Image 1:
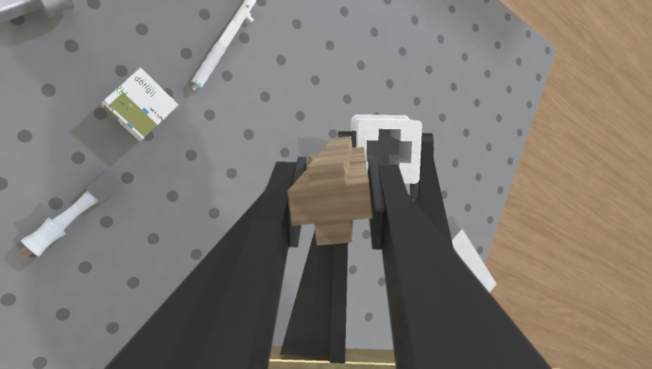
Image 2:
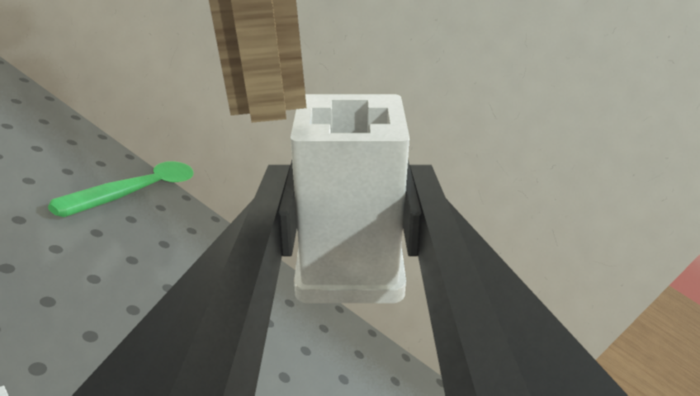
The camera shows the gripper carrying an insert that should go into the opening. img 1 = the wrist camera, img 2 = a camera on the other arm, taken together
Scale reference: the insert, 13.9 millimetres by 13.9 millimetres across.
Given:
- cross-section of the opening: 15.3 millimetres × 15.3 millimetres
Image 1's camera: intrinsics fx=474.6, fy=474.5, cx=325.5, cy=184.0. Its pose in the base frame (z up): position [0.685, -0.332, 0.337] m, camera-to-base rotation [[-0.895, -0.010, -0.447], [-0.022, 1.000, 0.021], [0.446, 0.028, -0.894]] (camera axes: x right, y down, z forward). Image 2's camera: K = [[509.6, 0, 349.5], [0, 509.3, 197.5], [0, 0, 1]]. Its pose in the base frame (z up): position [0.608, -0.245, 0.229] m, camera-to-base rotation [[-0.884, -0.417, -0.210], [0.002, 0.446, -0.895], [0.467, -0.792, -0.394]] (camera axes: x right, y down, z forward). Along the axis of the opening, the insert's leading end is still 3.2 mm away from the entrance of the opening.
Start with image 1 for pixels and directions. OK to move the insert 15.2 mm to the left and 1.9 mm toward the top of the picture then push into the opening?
No. That move goes the wrong way. Swing the insert's tail end 2° to the right, pivoting on its leading end. Twist it 8° clockwise, as seen from its tail end. Move the insert 15.2 mm to the right and 1.9 mm toward the top of the picture. Then slide it straight in.

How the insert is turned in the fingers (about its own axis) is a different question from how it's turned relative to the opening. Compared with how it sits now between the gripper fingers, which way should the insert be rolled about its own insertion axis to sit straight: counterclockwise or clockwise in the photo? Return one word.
clockwise

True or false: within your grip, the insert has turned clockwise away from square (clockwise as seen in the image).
False

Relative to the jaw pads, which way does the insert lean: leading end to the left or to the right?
right

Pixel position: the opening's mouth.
[389, 151]

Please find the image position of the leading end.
[344, 158]

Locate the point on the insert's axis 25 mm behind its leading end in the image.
[341, 167]

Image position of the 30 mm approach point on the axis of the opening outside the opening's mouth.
[400, 160]

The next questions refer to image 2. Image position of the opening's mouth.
[350, 115]

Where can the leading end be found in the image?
[268, 105]

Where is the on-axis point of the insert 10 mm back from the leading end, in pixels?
[261, 52]

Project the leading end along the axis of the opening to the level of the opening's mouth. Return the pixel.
[270, 120]

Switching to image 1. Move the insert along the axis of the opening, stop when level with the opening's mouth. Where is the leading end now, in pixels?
[344, 157]

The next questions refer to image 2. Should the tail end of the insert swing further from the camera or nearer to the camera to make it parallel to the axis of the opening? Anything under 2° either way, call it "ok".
ok
